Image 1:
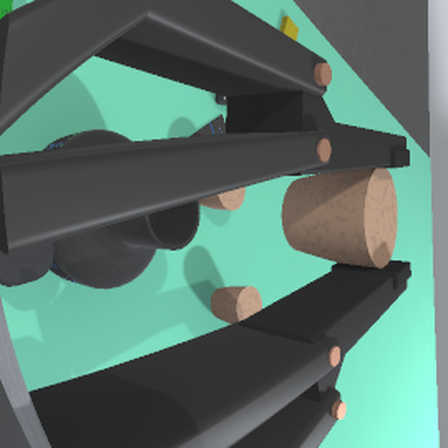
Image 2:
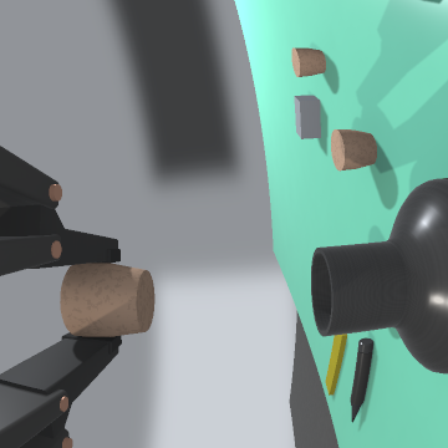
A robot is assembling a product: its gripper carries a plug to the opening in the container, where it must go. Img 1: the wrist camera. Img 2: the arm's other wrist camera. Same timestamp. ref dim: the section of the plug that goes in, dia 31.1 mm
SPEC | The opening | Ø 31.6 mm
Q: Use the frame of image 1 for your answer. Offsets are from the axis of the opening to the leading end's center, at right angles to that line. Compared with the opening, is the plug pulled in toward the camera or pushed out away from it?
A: Pulled in

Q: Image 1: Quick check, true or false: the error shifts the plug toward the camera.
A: True

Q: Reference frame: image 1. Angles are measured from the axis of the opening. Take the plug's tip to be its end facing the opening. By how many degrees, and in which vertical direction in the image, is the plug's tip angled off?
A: 3° up

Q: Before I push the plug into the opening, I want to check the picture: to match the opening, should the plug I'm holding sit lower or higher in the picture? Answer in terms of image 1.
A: higher

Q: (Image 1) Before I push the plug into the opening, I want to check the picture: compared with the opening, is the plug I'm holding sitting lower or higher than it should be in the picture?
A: lower
